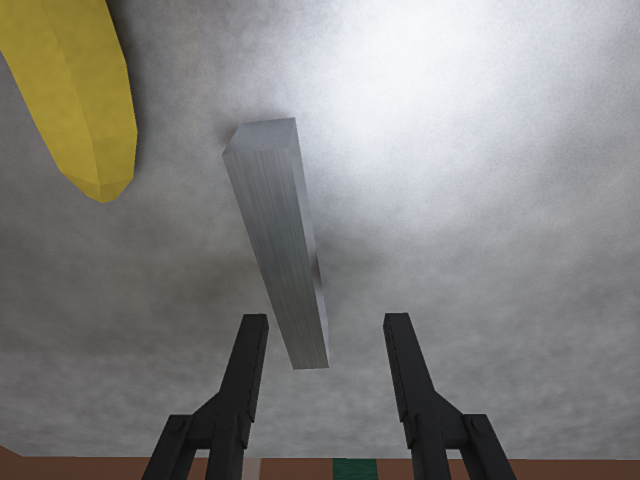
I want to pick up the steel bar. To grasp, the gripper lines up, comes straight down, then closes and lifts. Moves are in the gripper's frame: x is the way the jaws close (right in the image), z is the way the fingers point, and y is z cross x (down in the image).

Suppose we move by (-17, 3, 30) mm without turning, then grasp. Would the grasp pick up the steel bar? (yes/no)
yes

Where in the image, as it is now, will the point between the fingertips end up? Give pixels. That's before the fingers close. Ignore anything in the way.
(291, 273)

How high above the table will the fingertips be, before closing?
16 mm

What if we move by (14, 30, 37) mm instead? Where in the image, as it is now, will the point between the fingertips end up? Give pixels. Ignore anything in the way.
(349, 297)

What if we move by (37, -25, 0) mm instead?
(426, 278)

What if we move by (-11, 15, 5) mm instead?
(301, 330)

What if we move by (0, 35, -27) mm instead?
(326, 424)

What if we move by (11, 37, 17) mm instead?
(346, 335)

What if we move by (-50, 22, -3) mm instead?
(219, 355)

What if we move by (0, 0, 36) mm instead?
(325, 261)
